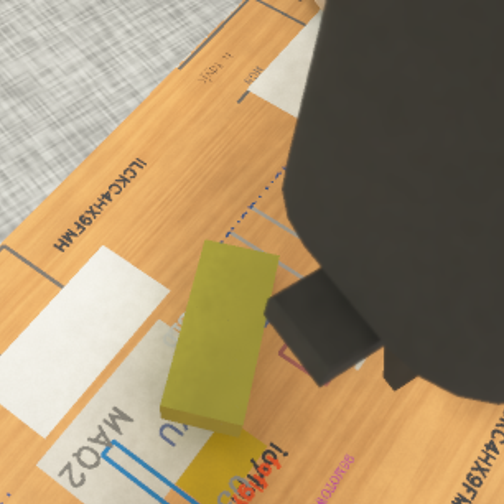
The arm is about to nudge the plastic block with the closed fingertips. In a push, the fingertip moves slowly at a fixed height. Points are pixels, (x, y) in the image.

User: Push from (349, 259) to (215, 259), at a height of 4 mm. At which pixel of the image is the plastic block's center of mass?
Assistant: (221, 335)

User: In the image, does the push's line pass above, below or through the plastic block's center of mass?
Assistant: Above it

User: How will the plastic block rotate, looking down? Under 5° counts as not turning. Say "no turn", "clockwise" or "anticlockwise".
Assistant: anticlockwise
